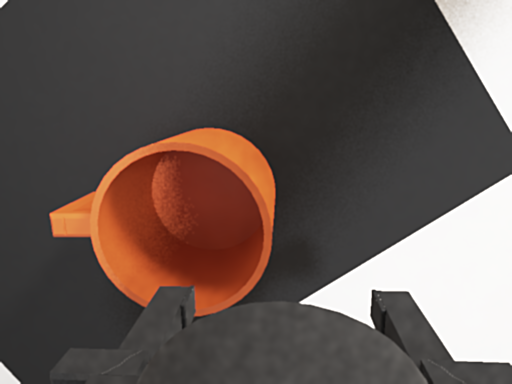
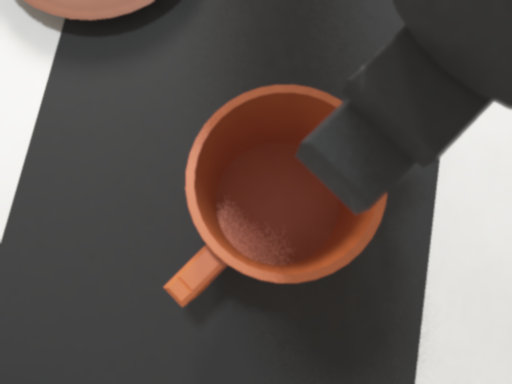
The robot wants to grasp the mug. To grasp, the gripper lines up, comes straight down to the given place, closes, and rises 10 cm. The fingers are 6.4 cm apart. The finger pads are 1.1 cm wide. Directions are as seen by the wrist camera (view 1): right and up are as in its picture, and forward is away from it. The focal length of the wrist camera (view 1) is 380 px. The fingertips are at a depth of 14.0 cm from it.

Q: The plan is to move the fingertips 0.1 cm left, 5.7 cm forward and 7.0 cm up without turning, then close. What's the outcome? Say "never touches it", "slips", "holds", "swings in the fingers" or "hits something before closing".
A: hits something before closing

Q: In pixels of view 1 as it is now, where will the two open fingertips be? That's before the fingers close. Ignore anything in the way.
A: (211, 133) and (335, 132)

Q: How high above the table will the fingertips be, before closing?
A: 4.3 cm

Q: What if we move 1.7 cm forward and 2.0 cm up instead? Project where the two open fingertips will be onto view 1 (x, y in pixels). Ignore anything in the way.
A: (201, 238) and (357, 239)

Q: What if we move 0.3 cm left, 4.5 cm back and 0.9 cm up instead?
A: (156, 311) and (414, 318)
